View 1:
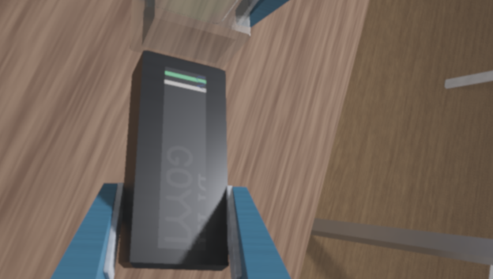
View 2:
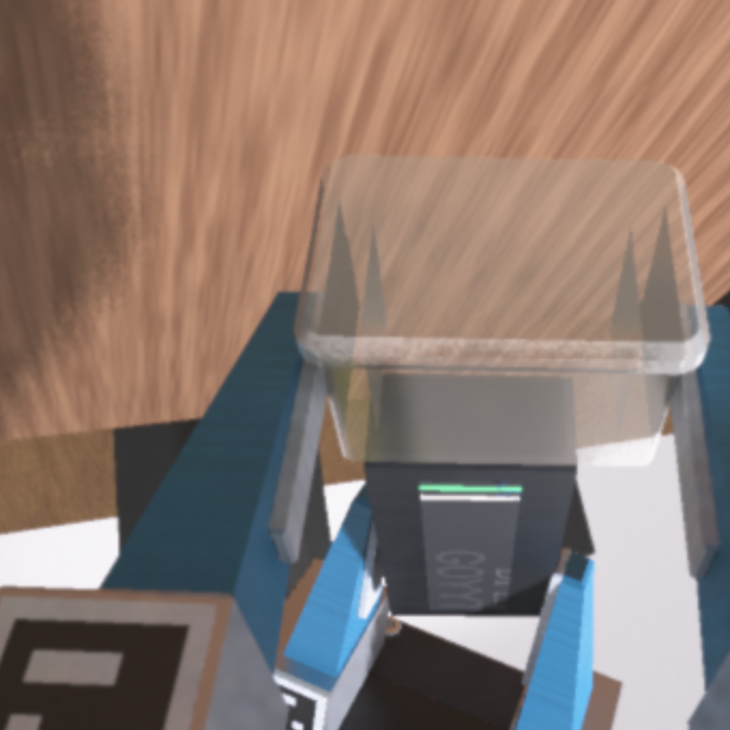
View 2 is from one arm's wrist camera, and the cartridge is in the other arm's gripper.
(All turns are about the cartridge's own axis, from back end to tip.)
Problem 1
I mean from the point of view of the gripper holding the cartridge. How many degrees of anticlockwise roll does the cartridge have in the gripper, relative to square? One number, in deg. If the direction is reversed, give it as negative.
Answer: -21
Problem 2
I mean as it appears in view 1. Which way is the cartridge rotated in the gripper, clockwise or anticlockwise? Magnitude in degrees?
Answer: Clockwise, 21°
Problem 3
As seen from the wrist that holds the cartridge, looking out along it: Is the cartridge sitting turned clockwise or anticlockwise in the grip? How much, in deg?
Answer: Clockwise, 21°
